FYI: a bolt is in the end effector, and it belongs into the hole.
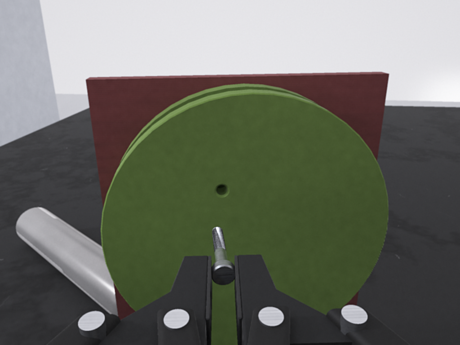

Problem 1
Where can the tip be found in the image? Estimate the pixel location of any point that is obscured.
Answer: (217, 231)
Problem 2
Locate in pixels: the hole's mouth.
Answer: (221, 190)
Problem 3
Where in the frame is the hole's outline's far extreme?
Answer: (222, 195)
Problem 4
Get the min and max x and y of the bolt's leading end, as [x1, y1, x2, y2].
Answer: [211, 226, 222, 236]
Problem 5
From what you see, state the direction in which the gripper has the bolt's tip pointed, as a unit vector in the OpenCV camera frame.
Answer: [-0.10, -0.37, 0.92]
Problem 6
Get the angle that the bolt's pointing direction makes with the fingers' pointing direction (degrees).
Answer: 5°
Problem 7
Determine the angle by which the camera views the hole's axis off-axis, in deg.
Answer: 24°
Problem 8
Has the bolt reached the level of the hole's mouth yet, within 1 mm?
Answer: no
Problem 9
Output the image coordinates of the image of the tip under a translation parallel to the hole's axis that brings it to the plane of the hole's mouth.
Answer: (211, 196)
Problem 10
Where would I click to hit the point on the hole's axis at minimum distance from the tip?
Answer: (229, 224)
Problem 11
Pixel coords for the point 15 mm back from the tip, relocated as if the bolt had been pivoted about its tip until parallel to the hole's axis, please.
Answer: (222, 262)
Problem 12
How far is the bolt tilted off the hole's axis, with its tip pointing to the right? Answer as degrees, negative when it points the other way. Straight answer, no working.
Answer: 0
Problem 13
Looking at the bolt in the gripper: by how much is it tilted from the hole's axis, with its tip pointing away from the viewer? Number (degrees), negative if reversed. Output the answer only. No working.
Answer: 0
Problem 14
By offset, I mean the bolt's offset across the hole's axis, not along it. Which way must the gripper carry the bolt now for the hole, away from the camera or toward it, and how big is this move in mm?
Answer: Toward the camera, 1.4 mm.
